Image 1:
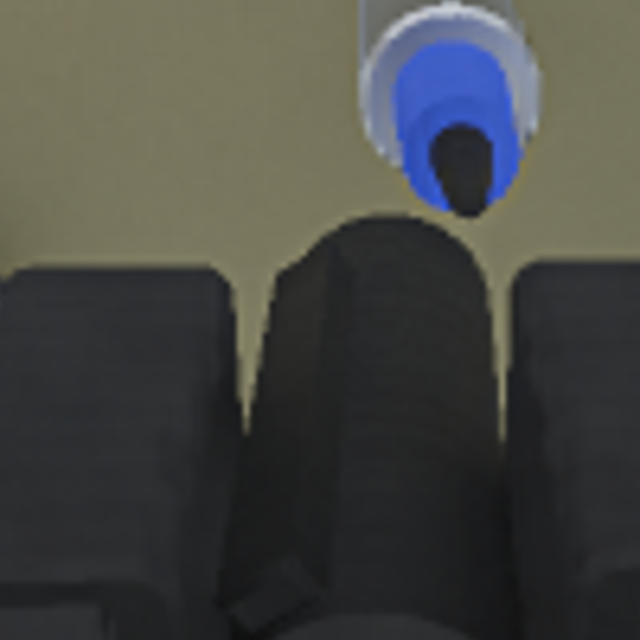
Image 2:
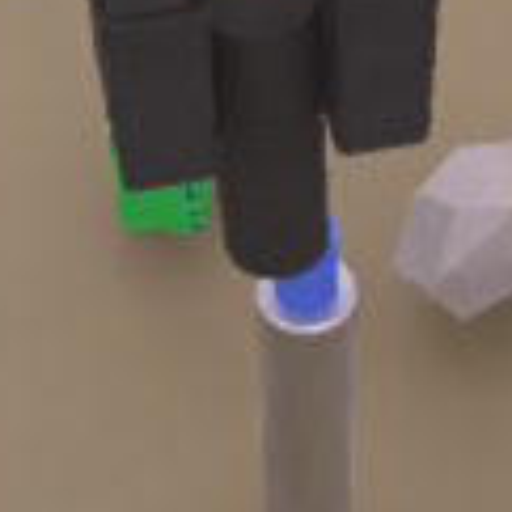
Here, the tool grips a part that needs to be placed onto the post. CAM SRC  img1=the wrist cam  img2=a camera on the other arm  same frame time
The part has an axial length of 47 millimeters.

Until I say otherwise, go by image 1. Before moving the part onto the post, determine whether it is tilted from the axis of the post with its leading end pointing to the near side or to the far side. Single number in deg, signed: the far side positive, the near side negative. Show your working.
Leading end at [389, 309]
30 mm back along its center line: [381, 539]
If it were straight, that would be at [400, 533]
The difference has a component of 4.0 px to the far side
At about 16.72 px/mm, that's 4.0 / 16.72 = 0.2 mm
Its rear end leans asin(0.2 / 30) = 0° that way
Answer: 0
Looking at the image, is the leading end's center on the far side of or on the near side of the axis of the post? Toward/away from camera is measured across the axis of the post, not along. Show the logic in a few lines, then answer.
Image 1: leading end at [389, 309], post at [469, 198]
Image 2: leading end at [276, 237], post at [305, 186]
Let g be the gap along the axis, d the offset away from image 1's camera, and s the offset to the right in image 1
s ≈ -6.0 mm
In image 1 it looks 6.1 mm out along the axis: 0.33 g + 0.94 d + 0.08 s = 6.1
In image 2 it looks -6.4 mm out along the axis: 0.6 g - 0.76 d + 0.24 s = -6.4
Solving: g = 0.4 mm, d = 6.9 mm
Answer: far side
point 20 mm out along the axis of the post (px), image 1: [491, 318]
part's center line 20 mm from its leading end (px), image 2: [268, 142]
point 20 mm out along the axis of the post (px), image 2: [304, 87]
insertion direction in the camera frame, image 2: [0.03, 0.54, 0.84]
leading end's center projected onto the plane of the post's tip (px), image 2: [276, 239]
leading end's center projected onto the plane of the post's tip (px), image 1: [389, 307]
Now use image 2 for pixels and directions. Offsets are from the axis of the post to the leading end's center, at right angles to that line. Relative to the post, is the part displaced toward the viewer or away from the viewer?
Toward the viewer
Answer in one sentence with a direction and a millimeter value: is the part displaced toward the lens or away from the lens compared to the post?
It is displaced 8.3 mm toward the lens.
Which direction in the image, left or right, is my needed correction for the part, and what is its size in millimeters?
Right, 3.8 mm
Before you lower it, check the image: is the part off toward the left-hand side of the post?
Yes
